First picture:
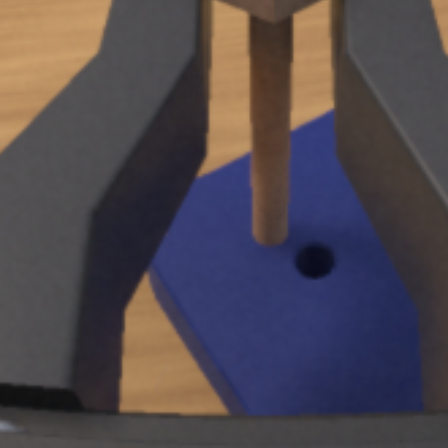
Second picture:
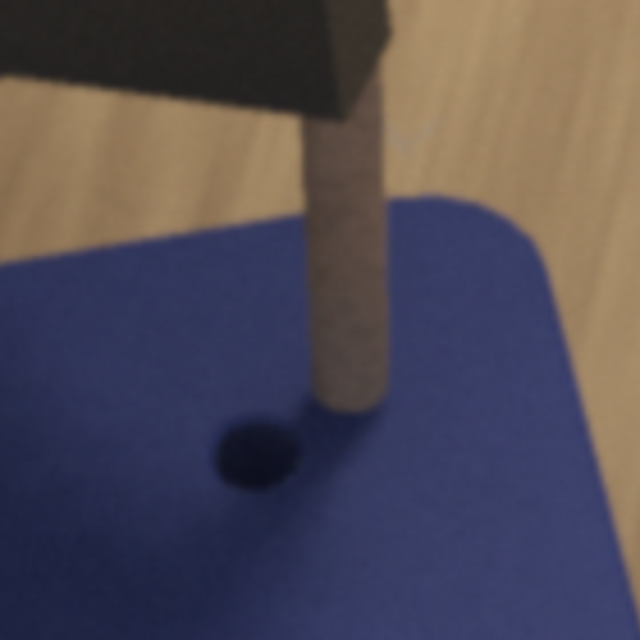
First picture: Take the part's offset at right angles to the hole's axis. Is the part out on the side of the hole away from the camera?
Yes
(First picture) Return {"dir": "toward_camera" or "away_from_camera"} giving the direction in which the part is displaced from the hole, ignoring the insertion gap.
{"dir": "away_from_camera"}
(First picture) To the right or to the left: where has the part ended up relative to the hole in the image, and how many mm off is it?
To the left, 6 mm
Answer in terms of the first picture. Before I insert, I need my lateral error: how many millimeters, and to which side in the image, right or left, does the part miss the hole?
6 mm, left
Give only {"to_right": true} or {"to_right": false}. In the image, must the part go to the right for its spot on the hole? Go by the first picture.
{"to_right": true}
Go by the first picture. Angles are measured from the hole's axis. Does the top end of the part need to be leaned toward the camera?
Yes
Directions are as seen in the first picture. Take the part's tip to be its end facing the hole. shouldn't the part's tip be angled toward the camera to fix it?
no
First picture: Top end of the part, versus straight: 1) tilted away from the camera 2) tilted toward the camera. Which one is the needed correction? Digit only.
2
